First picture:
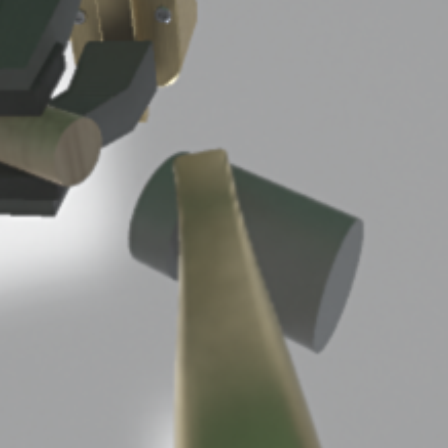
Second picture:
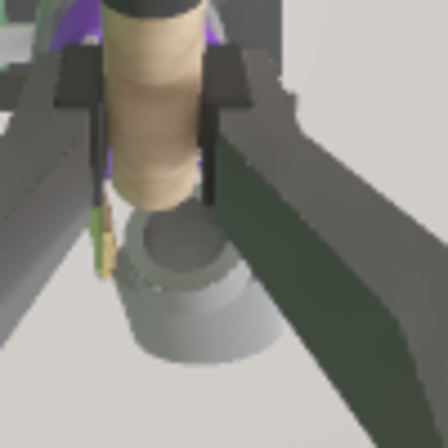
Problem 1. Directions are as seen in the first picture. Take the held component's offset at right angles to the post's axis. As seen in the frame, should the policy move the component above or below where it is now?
Above
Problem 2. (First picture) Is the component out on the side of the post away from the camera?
Yes
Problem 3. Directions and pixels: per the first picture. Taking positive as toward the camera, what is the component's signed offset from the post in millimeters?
-3.6 mm
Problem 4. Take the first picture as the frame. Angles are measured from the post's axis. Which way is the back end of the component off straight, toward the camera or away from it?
Away from the camera, by 7°.
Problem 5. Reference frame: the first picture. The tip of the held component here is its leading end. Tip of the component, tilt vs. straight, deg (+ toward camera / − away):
7°
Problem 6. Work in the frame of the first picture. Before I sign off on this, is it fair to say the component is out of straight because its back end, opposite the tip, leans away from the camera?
Yes
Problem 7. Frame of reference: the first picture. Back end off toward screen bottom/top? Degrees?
Toward screen bottom, 5°
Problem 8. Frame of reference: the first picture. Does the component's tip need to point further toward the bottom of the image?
Yes
